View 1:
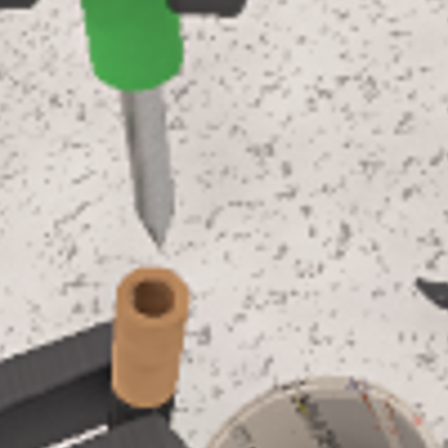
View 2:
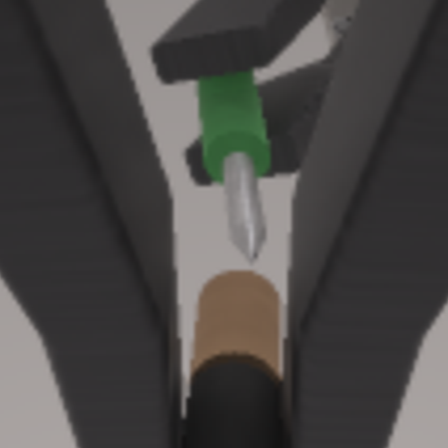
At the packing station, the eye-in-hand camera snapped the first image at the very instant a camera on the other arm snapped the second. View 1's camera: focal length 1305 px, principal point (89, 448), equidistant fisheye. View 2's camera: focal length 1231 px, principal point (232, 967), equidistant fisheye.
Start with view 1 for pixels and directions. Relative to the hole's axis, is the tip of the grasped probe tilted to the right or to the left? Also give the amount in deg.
right, 8 degrees
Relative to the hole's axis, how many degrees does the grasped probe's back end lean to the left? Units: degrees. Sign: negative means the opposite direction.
8
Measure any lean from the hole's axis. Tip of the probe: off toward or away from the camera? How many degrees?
Toward, 2°
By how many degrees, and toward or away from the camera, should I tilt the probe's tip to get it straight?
2 degrees, away from the camera.
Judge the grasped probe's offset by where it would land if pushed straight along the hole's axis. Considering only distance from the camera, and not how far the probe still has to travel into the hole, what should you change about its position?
Move it farther from the camera
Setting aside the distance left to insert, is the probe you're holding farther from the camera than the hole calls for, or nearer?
Nearer
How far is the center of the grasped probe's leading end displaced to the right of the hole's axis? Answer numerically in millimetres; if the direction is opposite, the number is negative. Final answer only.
0
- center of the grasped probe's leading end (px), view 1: (159, 246)
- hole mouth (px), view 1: (153, 296)
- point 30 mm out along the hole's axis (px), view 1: (172, 113)
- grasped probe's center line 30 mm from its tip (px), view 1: (133, 26)
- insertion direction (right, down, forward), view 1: [-0.02, 0.45, 0.89]
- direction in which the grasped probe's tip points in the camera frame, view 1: [0.12, 0.49, 0.86]
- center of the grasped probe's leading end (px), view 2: (251, 261)
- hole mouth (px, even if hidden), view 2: (239, 305)
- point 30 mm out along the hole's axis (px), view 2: (244, 202)
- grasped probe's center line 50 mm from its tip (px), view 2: (226, 89)
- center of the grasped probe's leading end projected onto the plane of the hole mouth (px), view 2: (250, 303)
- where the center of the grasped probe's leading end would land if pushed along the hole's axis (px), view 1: (153, 304)
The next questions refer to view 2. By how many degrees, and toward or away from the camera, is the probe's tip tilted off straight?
7 degrees, away from the camera.
